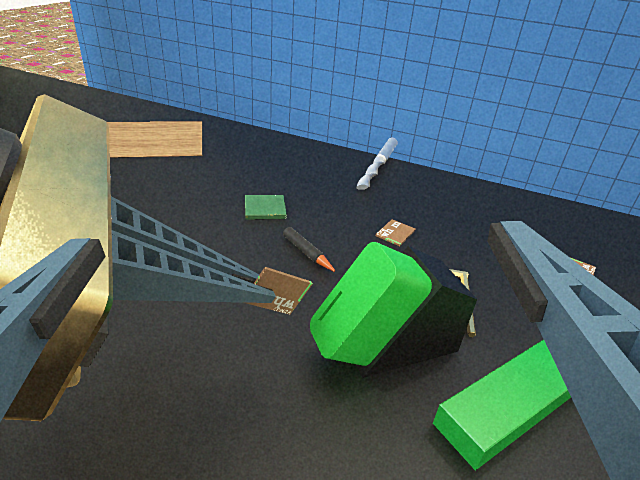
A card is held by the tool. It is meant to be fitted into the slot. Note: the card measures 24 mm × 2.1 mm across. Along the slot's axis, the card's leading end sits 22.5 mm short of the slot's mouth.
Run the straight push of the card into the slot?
Yes. It's lined up and straight, so slide it straight in.
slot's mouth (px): [330, 306]
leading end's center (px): [300, 298]
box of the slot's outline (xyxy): [318, 290, 342, 322]
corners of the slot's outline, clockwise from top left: [340, 290], [342, 293], [319, 322], [318, 319]
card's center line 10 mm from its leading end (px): [286, 294]
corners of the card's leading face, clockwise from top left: [311, 281], [313, 284], [290, 314], [289, 312]
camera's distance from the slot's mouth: 27.8 cm
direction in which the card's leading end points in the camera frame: [0.75, 0.30, 0.58]
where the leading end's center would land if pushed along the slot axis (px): [330, 306]
